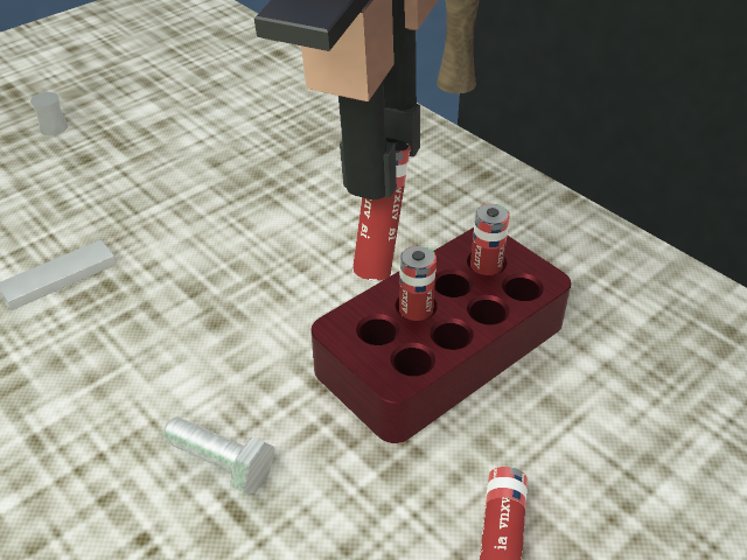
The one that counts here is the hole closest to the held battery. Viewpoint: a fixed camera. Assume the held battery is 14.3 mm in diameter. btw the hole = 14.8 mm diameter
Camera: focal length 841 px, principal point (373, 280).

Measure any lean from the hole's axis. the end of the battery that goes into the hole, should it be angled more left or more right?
right

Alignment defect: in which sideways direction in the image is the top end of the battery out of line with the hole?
Right

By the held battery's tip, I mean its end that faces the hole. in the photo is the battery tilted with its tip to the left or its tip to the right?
left

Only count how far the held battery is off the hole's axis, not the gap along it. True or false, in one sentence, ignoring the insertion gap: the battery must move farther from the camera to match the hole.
True, it must move farther from the camera.

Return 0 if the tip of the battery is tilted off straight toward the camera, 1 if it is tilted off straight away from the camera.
0

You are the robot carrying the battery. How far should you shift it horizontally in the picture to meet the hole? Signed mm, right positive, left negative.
+2.4 mm
